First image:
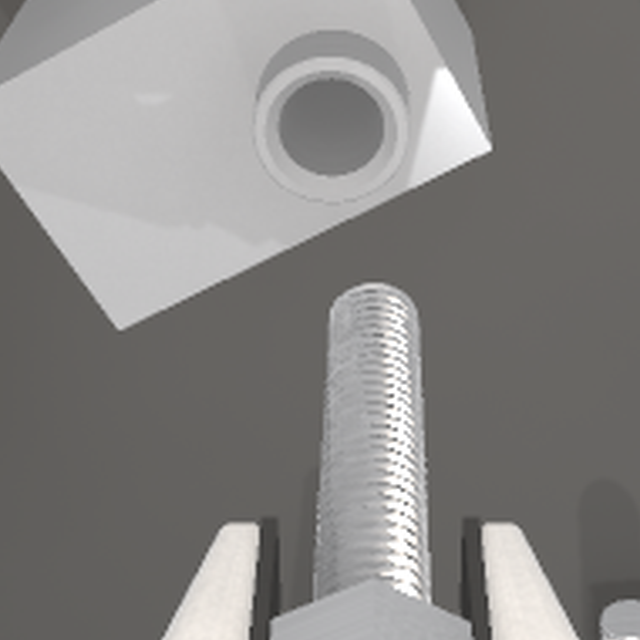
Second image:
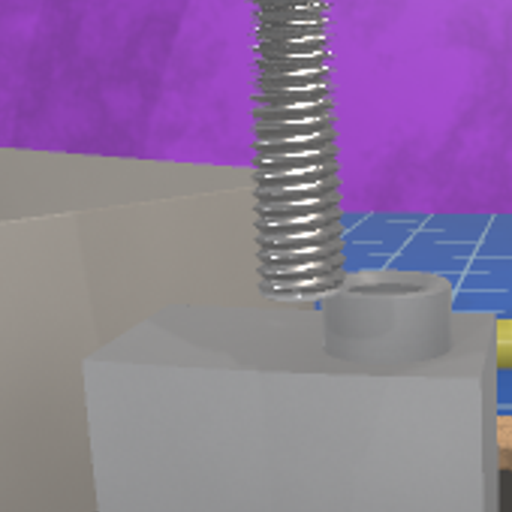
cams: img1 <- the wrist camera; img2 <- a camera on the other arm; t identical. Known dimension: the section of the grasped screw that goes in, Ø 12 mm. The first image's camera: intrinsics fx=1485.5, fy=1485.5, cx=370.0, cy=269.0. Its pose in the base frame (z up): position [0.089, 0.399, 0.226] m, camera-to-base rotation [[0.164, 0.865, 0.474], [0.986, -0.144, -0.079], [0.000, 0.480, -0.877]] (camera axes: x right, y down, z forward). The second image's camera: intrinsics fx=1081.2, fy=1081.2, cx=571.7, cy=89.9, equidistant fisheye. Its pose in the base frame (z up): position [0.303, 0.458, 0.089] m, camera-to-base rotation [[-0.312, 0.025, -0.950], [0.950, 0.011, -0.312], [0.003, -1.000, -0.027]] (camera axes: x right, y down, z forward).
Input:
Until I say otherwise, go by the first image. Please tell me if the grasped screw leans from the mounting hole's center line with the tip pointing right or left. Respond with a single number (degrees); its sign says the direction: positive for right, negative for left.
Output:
0
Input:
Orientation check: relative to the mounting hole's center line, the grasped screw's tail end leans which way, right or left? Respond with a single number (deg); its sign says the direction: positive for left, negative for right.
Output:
0
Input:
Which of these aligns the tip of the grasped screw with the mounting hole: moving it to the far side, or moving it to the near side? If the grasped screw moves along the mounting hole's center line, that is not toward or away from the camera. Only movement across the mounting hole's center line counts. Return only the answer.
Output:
near side
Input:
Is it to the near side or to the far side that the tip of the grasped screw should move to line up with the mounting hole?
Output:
near side
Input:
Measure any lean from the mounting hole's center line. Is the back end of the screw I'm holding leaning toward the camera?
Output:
No.
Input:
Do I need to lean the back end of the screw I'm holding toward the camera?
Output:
Yes.
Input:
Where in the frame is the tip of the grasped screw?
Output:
(374, 319)
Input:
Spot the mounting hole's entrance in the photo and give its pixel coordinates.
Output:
(331, 133)
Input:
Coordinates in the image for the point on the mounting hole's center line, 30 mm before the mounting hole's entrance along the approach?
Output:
(324, 245)
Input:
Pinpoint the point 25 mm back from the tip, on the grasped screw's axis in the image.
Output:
(373, 435)
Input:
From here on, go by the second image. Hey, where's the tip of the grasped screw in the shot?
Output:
(303, 291)
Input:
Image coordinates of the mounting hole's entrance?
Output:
(386, 282)
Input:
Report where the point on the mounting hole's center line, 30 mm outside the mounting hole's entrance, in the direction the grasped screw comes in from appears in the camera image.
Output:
(383, 82)
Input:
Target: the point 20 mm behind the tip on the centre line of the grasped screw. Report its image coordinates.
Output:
(294, 137)
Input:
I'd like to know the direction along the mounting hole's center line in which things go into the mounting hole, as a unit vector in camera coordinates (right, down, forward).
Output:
[0.00, 1.00, 0.03]
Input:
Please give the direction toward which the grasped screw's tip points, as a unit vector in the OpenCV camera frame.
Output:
[0.02, 1.00, 0.06]
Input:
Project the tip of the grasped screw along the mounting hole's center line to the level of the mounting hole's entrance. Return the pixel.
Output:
(304, 318)
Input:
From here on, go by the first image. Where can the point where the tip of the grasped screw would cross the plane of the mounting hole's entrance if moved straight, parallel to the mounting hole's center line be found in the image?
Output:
(374, 305)
